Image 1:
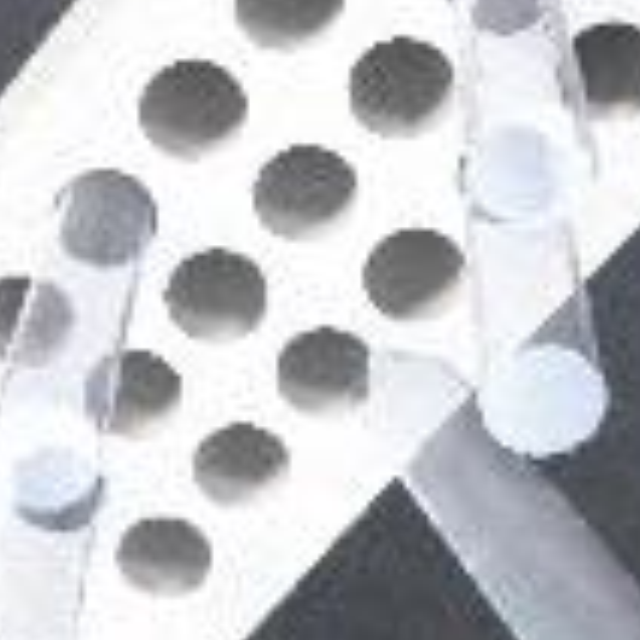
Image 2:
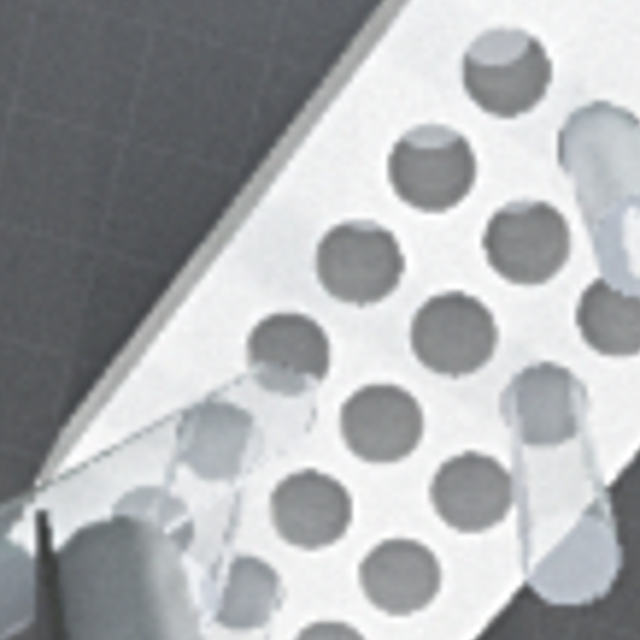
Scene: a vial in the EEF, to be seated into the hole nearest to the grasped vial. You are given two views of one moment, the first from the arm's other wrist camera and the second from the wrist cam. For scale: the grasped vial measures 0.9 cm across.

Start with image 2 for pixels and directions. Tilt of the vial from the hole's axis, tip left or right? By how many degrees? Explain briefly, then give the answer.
Tip at (308, 386)
50 mm back along its center line: (51, 542)
If it were straight, that would be at (270, 588)
The difference has a component of 225.9 px left
At about 12.47 px/mm, that's 225.9 / 12.47 = 18.1 mm
Its rear end leans asin(18.1 / 50) = 21° that way, so its tip points right
Final answer: 21° right

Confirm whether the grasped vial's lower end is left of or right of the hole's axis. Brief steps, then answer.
Tip at (308, 386), hole at (288, 353)
Gap along the axis ≈ 14.5 mm
Pushed straight in, it lands at (316, 344)
Its miss has a component of 25.8 px right
Scale that way ≈ 9.09 px/mm
Offset = 25.8 / 9.09 = 2.8 mm
Final answer: Right

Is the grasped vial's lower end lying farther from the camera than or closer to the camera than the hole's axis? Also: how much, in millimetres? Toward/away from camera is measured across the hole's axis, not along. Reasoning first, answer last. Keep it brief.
Image 2: tip at (308, 386), hole at (288, 353)
Image 1: tip at (380, 359), hole at (415, 275)
Let g be the gap along the axis, d the offset away from image 2's camera, and s the offset to the right in image 2
s ≈ 2.8 mm
In image 2 it looks 2.7 mm out along the axis: 0.31 g + 0.95 d - 0.02 s = 2.7
In image 1 it looks 7.0 mm out along the axis: 0.43 g - 0.86 d - 0.26 s = 7.0
Solving: g = 14.4 mm, d = -1.8 mm
Final answer: 1.8 mm closer
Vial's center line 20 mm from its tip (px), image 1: (474, 480)
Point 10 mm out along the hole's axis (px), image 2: (281, 382)
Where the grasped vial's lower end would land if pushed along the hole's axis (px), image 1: (380, 286)
